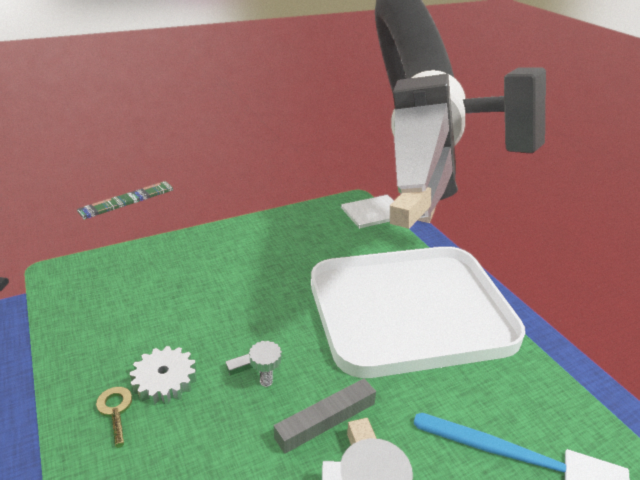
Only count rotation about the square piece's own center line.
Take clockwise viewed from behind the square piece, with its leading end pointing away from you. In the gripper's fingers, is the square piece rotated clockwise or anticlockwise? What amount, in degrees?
Anticlockwise, 7°

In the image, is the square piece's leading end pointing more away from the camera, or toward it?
Toward
